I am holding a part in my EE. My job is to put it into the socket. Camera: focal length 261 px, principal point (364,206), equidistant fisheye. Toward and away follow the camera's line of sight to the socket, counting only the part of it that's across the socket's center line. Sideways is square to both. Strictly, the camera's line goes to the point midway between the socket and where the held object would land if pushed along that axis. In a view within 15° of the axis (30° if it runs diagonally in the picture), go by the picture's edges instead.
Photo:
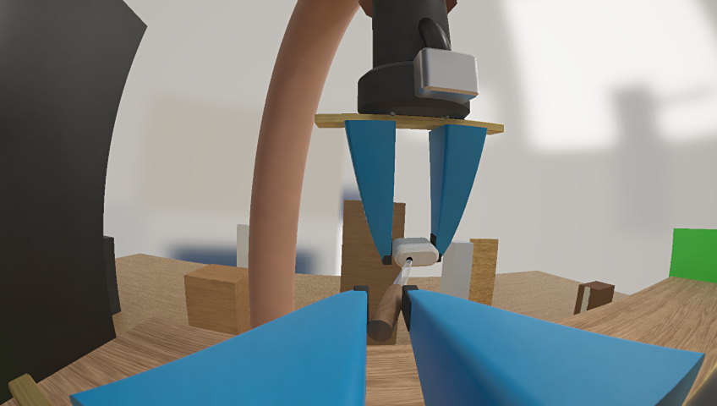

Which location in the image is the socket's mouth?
(409,259)
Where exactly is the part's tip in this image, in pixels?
(409,262)
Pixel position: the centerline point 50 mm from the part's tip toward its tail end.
(395,295)
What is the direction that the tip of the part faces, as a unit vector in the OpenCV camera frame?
[0.28, -0.08, 0.96]
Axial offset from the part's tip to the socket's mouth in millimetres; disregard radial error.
2.0 mm
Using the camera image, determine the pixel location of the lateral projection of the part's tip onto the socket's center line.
(410,261)
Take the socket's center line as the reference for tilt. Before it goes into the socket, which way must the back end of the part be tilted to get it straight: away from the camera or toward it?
The back end must be tilted 16° away from the camera.
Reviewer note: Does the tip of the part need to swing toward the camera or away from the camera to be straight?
The tip needs to swing 16° toward the camera.
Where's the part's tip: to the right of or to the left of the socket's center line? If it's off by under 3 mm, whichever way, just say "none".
none
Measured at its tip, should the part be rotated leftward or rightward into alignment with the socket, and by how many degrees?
Leftward, 14°
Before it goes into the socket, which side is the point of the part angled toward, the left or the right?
It's angled toward the right.
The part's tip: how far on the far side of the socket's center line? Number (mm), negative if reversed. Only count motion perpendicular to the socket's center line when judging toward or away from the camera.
0.4
